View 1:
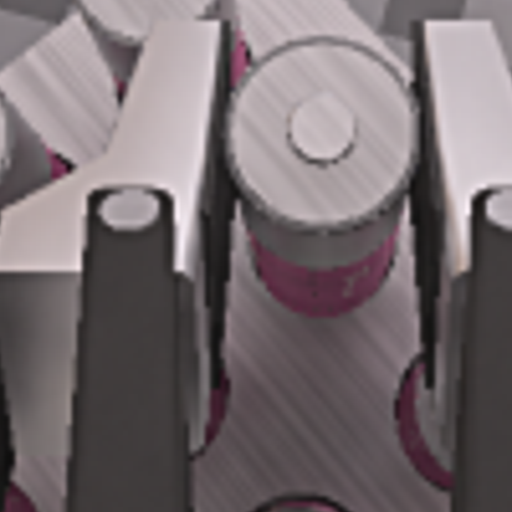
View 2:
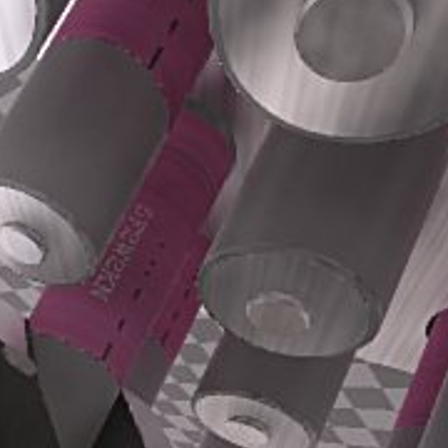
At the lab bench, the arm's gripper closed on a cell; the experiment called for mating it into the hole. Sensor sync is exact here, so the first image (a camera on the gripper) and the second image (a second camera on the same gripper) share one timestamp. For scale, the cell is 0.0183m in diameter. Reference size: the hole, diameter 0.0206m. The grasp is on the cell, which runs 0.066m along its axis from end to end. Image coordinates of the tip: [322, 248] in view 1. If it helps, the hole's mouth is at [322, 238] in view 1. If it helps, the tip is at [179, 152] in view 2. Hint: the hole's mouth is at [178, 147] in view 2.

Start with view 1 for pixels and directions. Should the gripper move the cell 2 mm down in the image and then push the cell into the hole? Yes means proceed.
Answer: No. That move goes the wrong way. Move the cell 2 mm up in the image. Then slide it straight in.
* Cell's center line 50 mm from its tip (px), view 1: [322, 167]
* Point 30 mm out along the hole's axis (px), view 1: [322, 194]
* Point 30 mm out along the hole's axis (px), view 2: [105, 286]
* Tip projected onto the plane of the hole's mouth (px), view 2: [185, 142]
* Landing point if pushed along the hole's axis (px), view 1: [322, 251]

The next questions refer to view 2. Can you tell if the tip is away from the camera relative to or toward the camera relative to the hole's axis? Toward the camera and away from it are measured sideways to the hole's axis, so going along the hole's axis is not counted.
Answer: Toward

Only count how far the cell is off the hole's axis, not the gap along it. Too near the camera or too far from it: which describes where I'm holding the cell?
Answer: Too near the camera.
